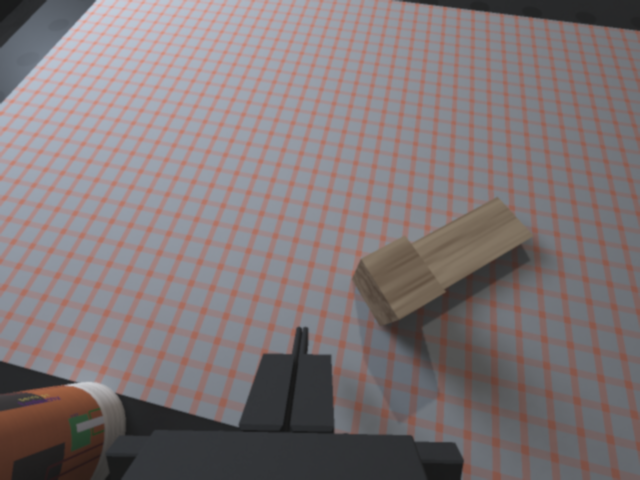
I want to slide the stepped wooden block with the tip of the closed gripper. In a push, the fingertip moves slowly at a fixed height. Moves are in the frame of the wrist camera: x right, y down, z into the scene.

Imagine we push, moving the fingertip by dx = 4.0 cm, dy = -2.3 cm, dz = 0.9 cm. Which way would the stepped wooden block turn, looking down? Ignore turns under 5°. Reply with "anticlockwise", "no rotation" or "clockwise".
no rotation

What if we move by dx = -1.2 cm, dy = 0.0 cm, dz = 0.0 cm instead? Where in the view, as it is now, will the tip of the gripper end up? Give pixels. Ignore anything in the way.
(279, 335)
